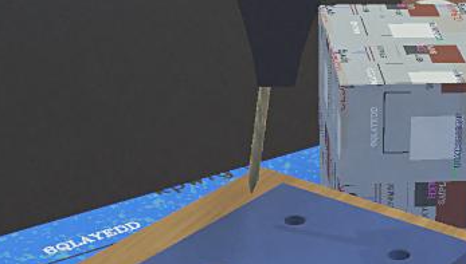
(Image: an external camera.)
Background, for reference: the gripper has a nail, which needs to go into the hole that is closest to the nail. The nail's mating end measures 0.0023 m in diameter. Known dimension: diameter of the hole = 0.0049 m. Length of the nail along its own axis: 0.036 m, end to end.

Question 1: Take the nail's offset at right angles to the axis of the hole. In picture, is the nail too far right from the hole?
No

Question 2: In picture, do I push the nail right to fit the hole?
Yes

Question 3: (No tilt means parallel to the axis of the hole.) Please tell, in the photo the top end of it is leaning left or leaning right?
right

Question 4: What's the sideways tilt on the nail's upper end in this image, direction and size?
Right, 8.2°

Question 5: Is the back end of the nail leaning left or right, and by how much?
Right, 8.2°
